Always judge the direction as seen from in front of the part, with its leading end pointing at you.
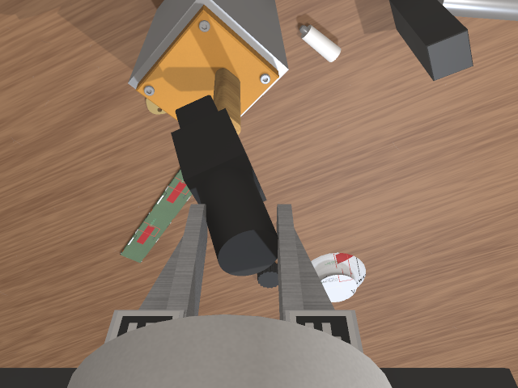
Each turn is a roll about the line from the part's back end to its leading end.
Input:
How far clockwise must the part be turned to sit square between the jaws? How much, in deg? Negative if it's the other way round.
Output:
-18
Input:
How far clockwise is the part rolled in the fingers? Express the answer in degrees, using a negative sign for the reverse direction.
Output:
18
